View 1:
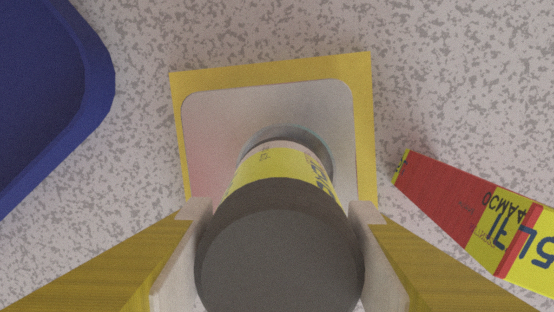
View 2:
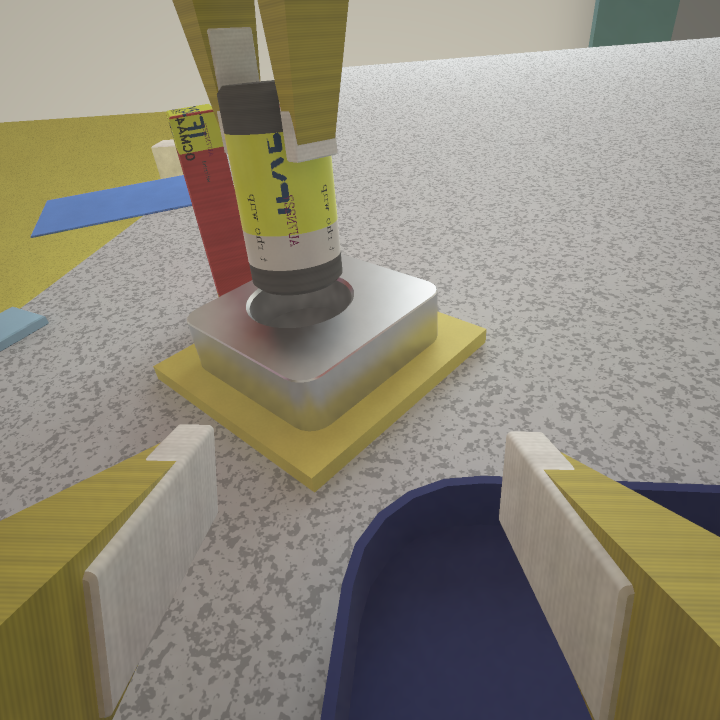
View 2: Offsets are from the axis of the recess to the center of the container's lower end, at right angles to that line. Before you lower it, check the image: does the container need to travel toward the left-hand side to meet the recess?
Yes

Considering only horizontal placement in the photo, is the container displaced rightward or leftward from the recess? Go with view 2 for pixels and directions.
It's displaced rightward.

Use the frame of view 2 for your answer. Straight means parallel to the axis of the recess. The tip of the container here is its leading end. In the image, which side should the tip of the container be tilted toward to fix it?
Right

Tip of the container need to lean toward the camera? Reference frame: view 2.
No

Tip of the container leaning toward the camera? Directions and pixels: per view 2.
Yes

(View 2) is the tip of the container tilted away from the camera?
no

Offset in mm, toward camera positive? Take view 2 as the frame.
0.9 mm
